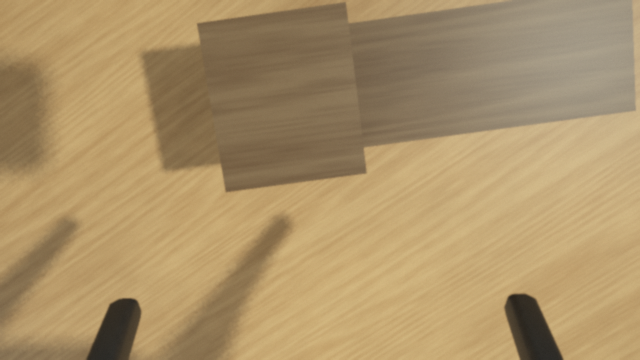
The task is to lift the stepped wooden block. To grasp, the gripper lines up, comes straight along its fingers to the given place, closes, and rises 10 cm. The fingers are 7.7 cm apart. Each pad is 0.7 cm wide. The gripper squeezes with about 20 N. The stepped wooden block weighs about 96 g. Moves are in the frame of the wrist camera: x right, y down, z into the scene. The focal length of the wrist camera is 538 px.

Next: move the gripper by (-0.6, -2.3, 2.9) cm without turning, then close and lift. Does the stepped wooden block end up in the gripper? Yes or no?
No

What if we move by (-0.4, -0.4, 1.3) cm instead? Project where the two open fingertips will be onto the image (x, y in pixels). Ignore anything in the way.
(139, 276) and (468, 272)
